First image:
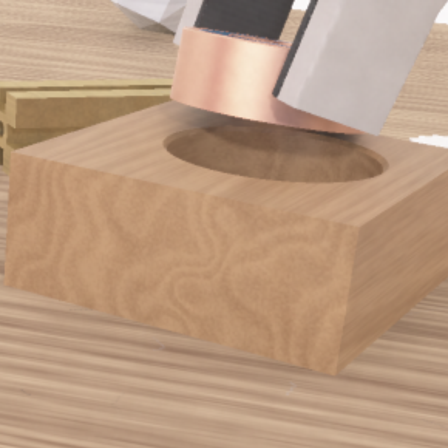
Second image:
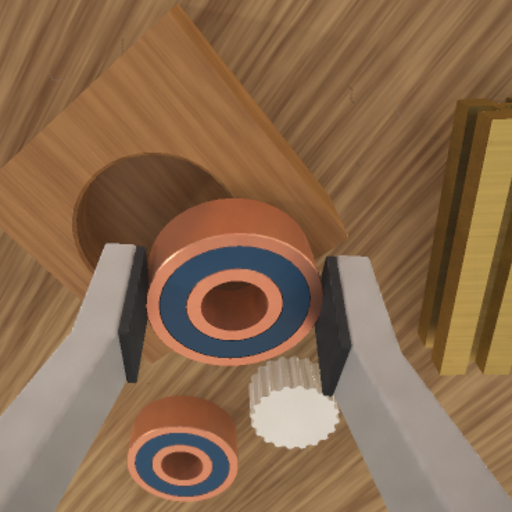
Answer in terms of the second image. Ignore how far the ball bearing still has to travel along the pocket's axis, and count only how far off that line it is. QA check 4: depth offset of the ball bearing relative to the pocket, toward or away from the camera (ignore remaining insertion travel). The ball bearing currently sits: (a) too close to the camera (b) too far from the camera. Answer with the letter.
b
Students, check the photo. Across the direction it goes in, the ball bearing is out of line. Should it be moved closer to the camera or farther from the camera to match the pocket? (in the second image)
Closer
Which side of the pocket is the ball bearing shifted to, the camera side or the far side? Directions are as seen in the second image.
The far side, 6 mm.
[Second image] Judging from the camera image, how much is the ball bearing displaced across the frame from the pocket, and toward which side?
19 mm toward the right
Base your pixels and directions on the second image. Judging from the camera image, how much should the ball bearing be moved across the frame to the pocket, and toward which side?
19 mm toward the left
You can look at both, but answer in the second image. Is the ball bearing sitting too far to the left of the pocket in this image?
No
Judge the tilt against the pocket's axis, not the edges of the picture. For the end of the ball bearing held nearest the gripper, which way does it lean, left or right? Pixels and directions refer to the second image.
right
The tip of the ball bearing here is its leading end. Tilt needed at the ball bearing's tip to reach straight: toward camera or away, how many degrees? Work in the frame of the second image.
Away, 7°
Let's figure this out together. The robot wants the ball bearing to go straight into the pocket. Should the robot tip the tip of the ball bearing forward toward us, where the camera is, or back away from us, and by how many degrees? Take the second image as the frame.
Back away from us, 7 degrees.
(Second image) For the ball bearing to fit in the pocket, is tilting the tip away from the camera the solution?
Yes
